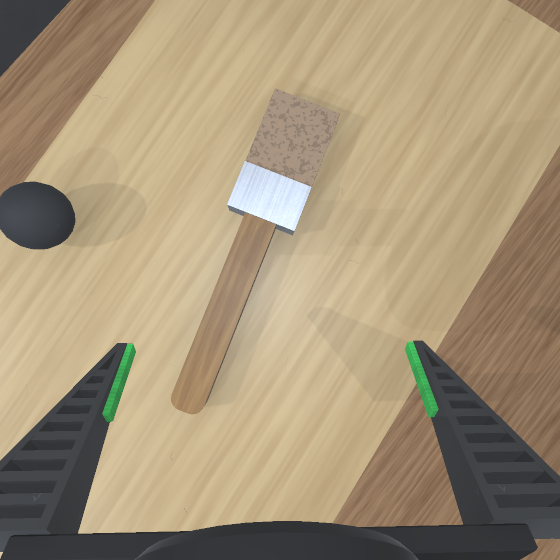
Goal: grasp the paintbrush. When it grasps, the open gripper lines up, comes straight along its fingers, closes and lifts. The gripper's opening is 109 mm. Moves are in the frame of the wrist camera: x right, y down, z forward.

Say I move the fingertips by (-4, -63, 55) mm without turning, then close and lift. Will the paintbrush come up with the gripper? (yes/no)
yes

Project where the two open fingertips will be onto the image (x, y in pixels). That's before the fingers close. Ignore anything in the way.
(167, 214) and (365, 214)

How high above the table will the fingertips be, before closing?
9 mm
